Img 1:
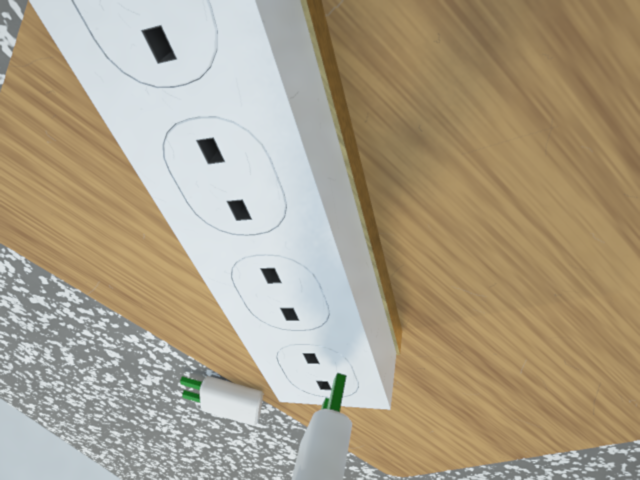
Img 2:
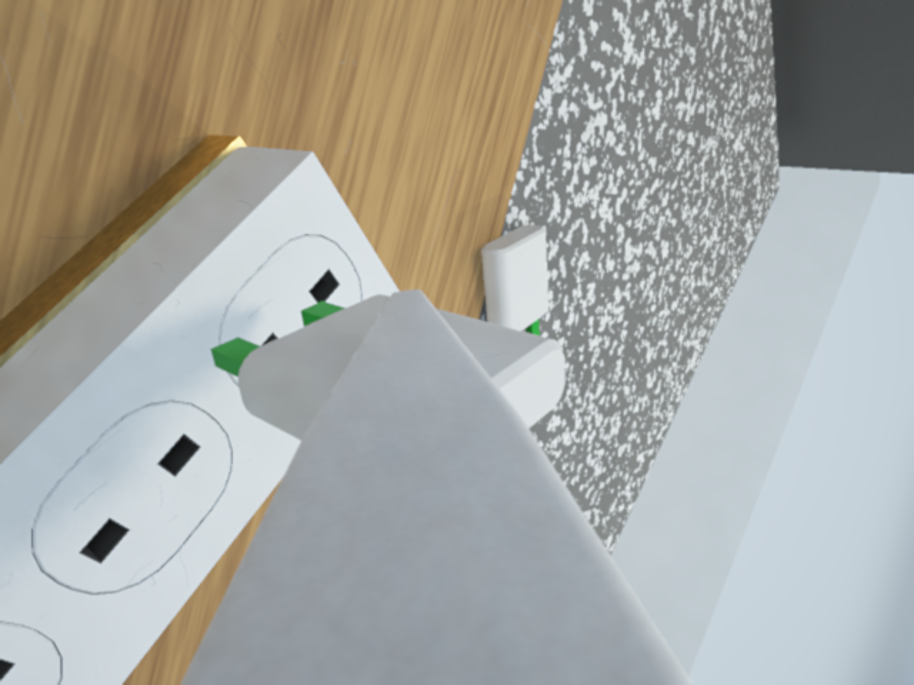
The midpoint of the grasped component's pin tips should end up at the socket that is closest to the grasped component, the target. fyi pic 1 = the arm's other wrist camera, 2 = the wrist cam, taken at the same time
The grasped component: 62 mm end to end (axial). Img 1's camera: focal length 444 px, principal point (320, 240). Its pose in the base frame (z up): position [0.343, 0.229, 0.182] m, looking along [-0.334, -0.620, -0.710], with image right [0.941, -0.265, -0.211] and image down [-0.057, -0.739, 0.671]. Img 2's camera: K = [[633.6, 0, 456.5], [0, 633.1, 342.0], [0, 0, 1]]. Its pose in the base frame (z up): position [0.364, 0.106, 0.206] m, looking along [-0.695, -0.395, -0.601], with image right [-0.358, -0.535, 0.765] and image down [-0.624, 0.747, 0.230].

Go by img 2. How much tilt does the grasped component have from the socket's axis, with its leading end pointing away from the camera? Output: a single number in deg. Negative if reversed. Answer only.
0.0
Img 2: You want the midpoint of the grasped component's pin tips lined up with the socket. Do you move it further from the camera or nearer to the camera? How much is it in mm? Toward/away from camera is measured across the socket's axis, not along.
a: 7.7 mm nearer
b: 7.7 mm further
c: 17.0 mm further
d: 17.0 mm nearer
c
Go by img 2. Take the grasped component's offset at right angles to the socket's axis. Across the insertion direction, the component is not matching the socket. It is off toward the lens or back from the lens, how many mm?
Toward the lens, 17.0 mm.
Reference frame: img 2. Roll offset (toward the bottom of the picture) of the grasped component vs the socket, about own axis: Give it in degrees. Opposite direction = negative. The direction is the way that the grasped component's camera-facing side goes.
-27.3
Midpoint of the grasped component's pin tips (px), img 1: (334, 389)
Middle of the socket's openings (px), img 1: (317, 372)
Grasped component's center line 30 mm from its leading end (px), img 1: (318, 466)
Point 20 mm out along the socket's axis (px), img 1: (307, 414)
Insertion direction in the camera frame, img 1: [0.21, -0.67, 0.71]
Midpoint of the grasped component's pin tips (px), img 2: (270, 331)
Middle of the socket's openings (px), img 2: (297, 319)
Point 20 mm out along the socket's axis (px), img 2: (350, 337)
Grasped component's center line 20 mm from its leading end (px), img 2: (331, 353)
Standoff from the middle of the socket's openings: 14.2 mm
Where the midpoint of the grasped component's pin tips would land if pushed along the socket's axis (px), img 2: (234, 317)
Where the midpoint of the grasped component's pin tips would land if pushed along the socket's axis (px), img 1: (340, 359)
